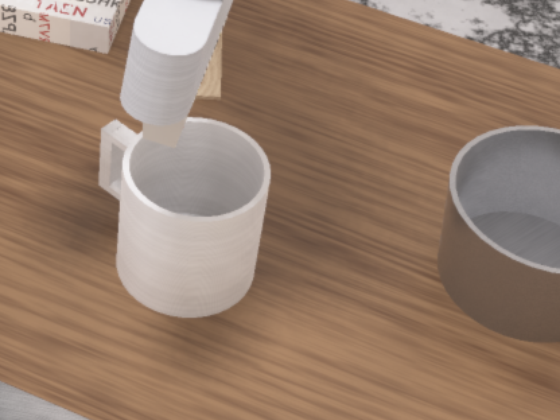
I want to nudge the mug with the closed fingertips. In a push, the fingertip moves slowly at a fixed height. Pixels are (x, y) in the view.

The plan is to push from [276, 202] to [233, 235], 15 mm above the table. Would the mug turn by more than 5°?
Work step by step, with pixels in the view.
In the view, it goes mostly left.
The center of mass is at [182, 219]. Projected to the push's height, it's at [180, 241].
The push's line passes below the center of mass.
Pushing left, below the center of mass, turns it clockwise.
Answer: Yes
